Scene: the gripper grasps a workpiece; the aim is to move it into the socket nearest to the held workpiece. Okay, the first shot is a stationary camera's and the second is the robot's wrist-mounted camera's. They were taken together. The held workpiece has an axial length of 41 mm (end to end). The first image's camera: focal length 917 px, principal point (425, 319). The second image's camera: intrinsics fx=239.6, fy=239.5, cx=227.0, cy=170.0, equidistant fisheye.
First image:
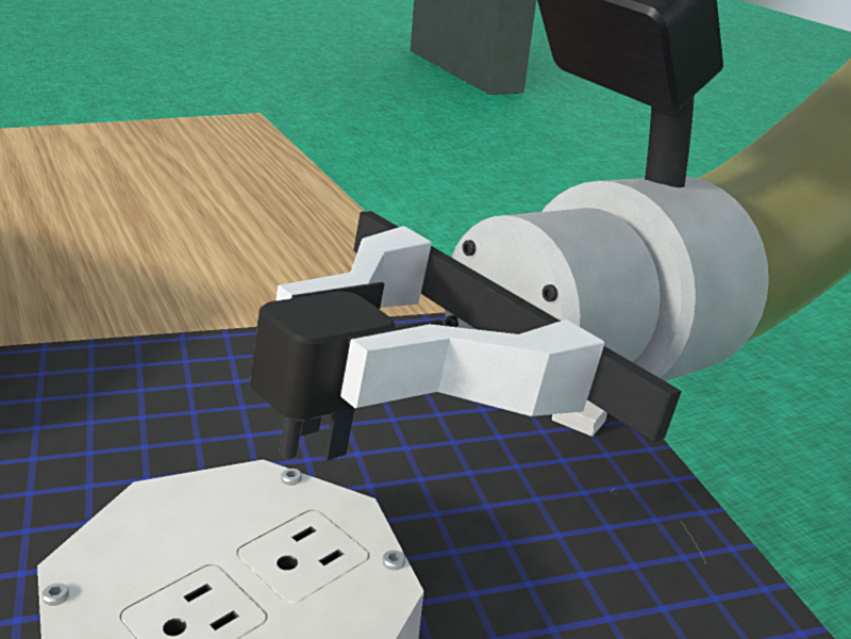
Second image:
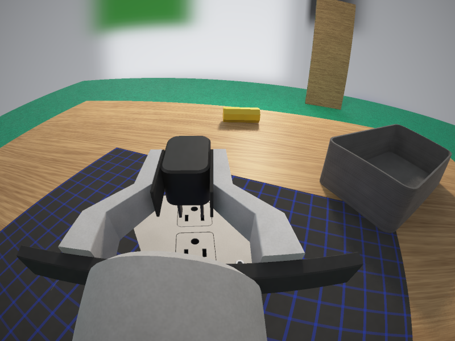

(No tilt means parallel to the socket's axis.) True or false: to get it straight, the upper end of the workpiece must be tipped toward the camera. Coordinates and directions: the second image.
False
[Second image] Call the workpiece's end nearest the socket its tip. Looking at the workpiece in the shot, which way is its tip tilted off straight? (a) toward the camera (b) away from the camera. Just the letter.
b
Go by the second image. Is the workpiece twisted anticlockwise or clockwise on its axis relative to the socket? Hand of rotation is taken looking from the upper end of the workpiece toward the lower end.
clockwise
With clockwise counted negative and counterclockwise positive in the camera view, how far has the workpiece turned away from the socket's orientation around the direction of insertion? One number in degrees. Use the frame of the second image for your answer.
-4.0°
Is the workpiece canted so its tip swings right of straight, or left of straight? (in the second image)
Right
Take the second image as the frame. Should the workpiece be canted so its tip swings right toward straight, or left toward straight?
Left
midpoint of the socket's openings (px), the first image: (303, 553)
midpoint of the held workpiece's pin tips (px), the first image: (305, 449)
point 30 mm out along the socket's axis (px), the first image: (305, 471)
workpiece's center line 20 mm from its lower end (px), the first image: (316, 385)
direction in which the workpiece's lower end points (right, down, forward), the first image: [-0.19, 0.89, 0.41]
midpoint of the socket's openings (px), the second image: (195, 247)
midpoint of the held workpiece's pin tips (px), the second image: (192, 207)
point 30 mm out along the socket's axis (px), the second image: (192, 216)
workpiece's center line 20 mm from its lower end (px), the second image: (189, 183)
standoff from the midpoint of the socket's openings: 37.4 mm
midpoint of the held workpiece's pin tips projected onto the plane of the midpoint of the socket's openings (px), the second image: (195, 247)
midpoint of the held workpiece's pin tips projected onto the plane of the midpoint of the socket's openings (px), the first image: (303, 553)
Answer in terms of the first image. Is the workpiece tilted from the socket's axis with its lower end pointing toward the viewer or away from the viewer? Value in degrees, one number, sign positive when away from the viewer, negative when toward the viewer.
-3.8
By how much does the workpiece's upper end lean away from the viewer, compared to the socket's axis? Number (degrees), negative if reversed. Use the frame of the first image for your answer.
3.8
